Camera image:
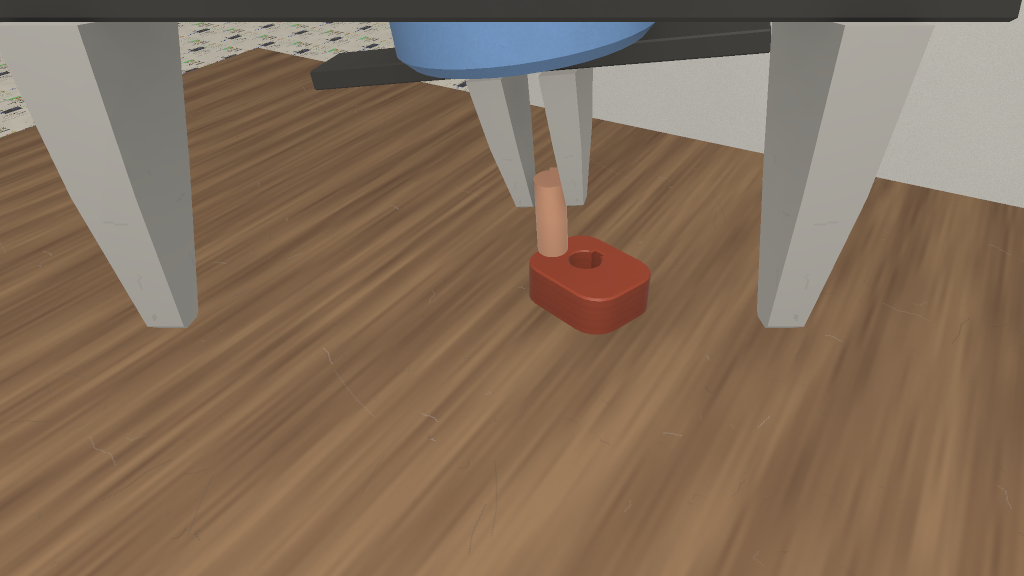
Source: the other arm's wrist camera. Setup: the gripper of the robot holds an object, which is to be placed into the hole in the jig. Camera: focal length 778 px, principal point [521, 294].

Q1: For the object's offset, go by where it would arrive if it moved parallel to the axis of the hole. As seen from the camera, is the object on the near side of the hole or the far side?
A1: near

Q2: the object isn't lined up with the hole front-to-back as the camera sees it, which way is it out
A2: forward, toward the camera

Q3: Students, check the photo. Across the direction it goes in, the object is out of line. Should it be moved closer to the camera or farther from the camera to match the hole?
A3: Farther

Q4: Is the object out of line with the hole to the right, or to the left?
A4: left

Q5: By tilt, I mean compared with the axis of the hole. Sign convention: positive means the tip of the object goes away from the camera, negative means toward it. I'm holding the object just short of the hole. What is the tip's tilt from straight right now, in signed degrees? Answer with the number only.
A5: 6

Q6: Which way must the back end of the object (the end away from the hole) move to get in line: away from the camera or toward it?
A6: Away from the camera

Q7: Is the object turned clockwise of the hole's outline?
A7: No.

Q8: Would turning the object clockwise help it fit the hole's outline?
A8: Yes.

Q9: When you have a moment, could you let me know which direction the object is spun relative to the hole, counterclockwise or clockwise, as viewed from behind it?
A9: Counterclockwise

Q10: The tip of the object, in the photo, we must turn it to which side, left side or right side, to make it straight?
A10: left
